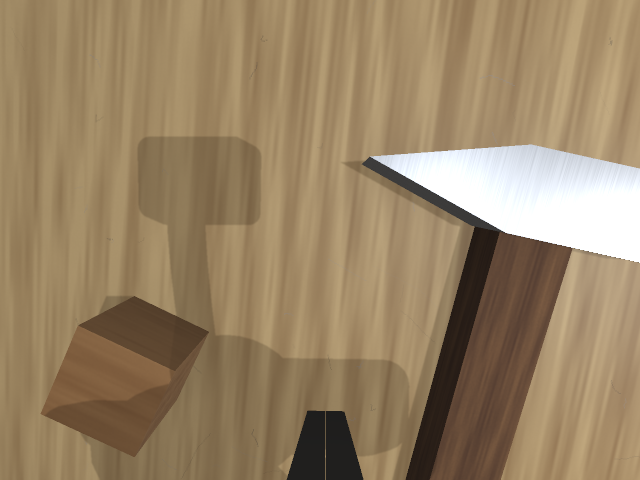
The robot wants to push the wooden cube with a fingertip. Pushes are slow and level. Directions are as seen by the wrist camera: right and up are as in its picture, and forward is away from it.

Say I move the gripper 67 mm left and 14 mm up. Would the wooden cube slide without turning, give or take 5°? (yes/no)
yes

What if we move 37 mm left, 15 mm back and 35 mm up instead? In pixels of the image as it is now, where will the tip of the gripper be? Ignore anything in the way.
[219, 336]

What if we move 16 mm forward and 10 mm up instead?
[325, 375]
